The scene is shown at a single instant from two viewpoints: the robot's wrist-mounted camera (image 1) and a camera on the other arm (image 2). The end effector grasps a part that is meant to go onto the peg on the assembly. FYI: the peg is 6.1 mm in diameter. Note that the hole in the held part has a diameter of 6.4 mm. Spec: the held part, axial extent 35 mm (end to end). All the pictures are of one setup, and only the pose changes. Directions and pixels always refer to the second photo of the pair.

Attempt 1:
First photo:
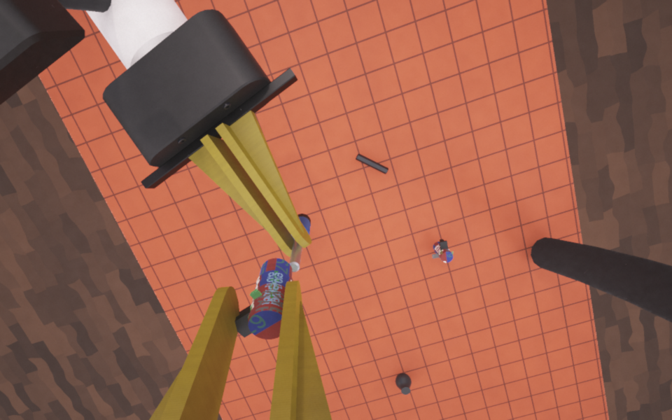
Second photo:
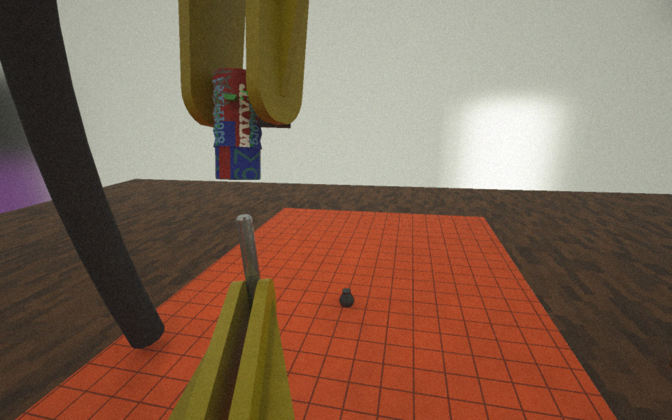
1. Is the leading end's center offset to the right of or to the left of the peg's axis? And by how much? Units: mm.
0.2 mm right
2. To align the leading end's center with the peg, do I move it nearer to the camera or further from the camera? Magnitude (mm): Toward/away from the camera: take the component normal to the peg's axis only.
8.9 mm further

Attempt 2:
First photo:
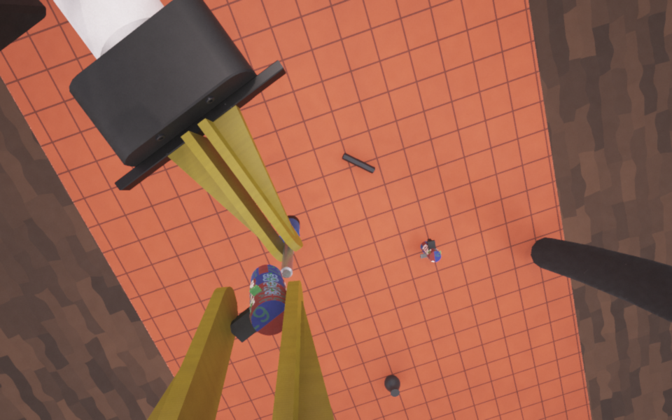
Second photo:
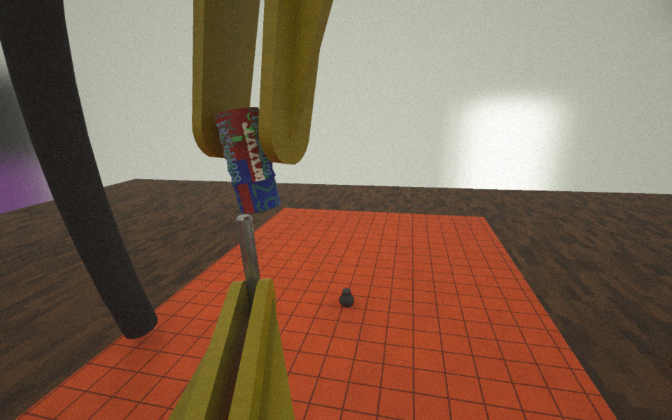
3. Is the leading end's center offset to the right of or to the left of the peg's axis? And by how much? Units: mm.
6.7 mm right
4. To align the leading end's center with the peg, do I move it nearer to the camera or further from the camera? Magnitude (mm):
6.5 mm further

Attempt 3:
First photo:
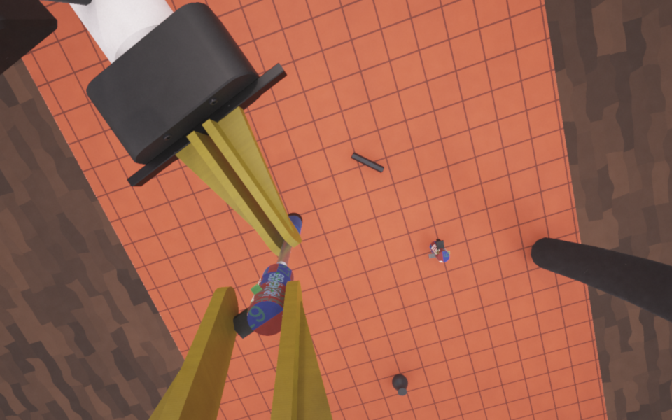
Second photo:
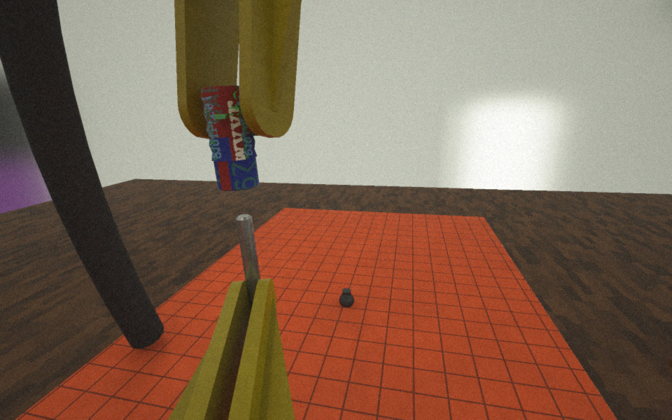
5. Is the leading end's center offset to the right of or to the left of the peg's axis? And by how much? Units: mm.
0.0 mm
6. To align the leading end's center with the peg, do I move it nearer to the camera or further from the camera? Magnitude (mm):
0.0 mm

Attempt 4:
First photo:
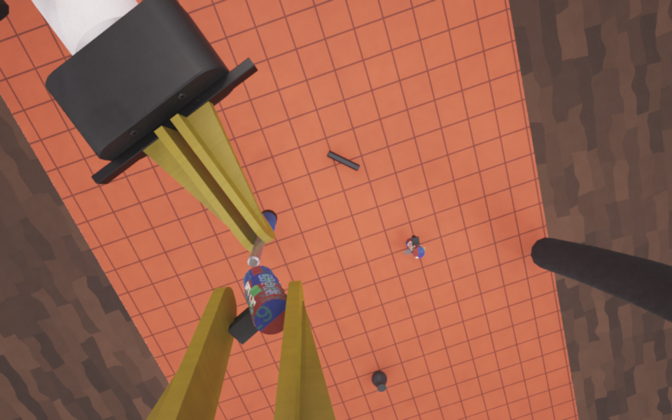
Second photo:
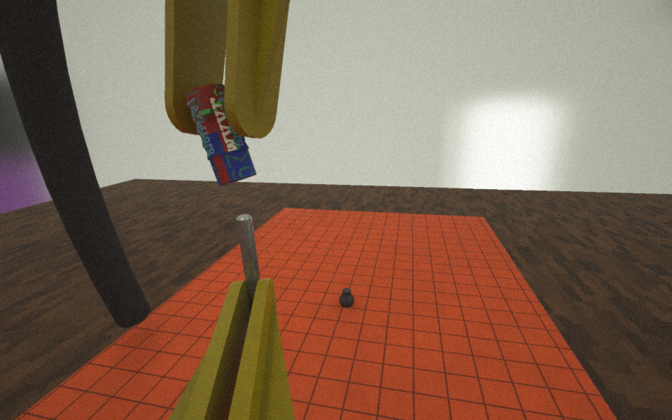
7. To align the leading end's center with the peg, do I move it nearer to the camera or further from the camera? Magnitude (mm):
5.6 mm nearer

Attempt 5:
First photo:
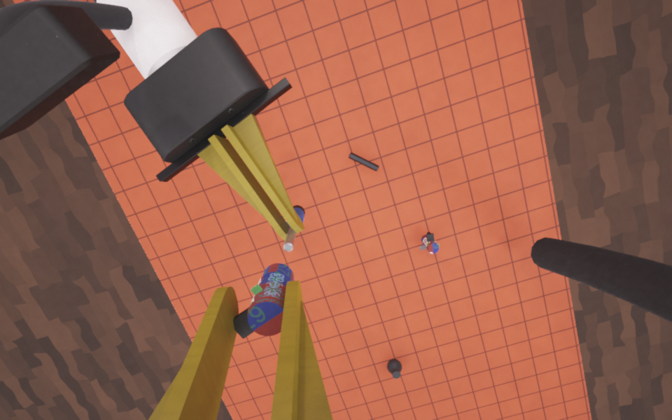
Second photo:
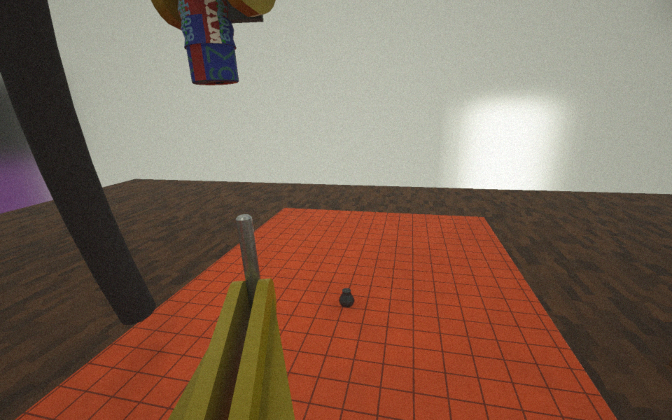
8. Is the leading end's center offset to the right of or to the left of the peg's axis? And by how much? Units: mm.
2.4 mm left
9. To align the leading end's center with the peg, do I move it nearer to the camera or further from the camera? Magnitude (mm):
2.1 mm further

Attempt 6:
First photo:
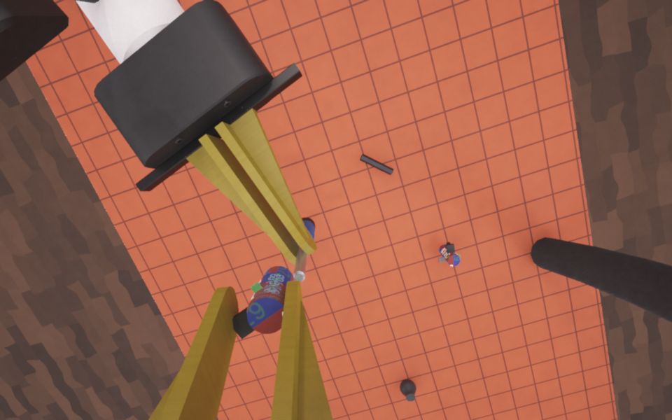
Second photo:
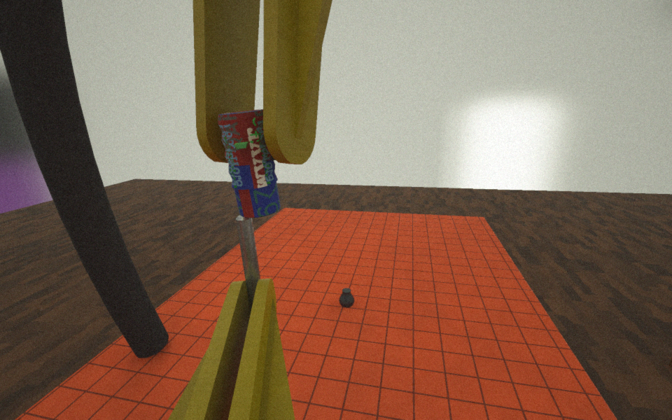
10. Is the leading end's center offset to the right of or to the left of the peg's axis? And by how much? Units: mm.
6.4 mm right
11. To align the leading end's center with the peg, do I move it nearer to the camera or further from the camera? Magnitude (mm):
7.2 mm further
